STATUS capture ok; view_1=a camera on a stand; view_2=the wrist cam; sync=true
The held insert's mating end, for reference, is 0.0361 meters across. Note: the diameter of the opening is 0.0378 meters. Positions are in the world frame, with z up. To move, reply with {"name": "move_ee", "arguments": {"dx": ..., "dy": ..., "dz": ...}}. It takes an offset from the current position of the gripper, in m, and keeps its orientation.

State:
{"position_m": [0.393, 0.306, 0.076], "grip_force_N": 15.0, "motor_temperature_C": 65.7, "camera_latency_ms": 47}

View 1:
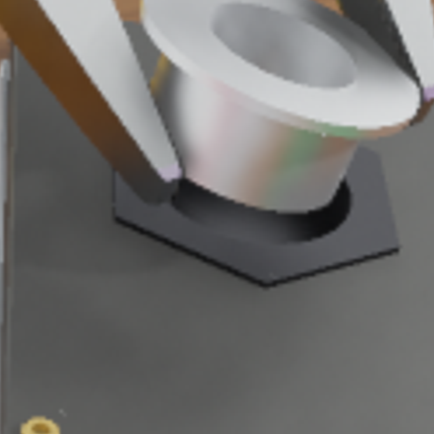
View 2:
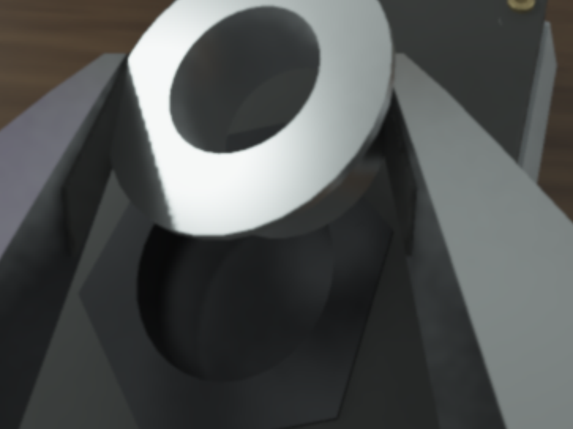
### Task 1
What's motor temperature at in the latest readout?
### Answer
65.7 C
